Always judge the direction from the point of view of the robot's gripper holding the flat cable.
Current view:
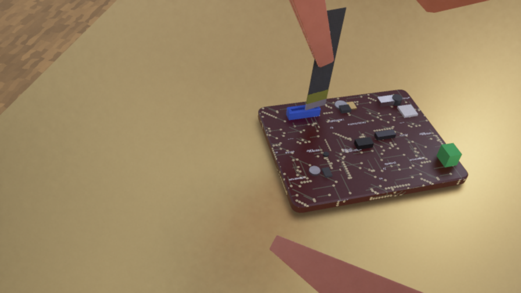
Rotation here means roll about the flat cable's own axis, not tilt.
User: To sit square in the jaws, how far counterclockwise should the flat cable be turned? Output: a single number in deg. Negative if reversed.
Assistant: -16
